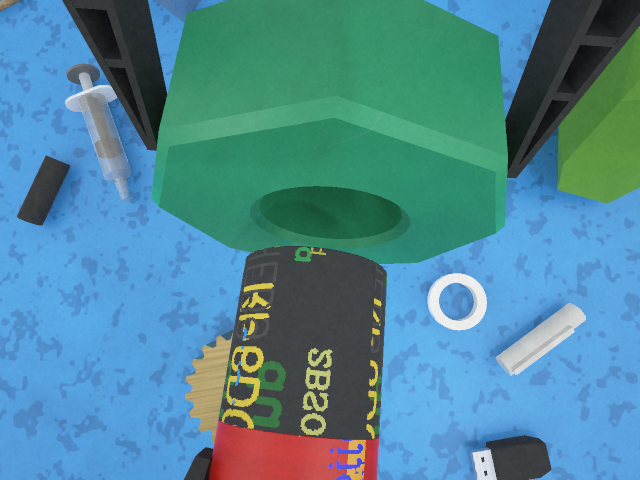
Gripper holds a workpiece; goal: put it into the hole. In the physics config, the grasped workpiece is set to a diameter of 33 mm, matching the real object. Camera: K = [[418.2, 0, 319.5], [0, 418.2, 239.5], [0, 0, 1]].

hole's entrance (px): (329, 222)
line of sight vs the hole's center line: 68 degrees
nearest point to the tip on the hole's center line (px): (325, 271)
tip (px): (316, 268)
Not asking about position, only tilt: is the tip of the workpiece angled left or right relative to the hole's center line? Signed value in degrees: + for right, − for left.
1
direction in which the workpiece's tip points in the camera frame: [0.10, -0.94, 0.34]
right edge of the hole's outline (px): (400, 228)
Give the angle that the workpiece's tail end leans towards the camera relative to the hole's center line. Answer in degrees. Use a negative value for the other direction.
0
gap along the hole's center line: 13 mm
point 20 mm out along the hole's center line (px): (323, 302)
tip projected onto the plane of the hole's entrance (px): (320, 219)
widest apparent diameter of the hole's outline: 144 px
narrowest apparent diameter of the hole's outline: 54 px
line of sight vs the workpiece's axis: 74 degrees
